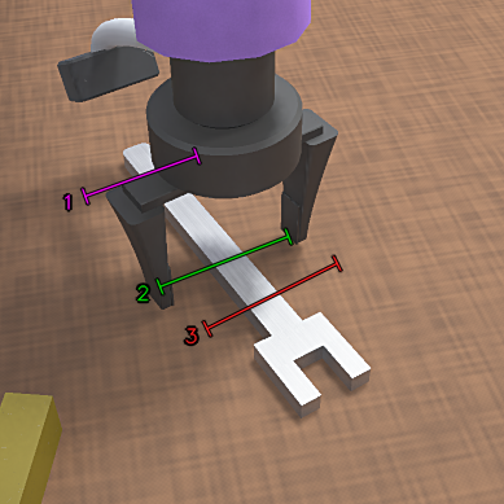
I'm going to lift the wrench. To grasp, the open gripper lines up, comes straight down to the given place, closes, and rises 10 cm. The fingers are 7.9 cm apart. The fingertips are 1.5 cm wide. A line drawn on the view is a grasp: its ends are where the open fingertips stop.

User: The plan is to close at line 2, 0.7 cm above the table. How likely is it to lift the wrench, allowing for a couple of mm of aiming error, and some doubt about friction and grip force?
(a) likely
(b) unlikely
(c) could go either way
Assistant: a
